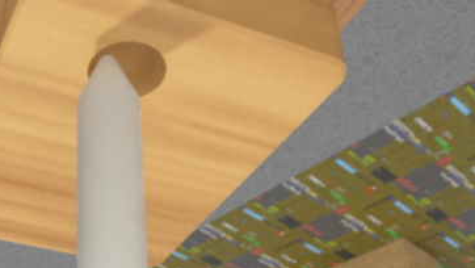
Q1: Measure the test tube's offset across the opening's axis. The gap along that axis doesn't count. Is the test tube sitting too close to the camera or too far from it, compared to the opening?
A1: Too close

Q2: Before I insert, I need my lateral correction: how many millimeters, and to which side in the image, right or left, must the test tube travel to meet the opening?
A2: 2.9 mm, right
